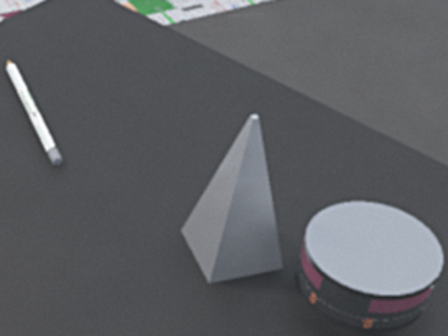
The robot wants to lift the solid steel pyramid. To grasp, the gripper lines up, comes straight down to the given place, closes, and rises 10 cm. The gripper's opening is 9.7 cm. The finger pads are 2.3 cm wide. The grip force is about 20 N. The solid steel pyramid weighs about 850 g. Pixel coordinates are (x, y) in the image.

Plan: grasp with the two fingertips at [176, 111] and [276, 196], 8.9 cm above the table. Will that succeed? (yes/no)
no
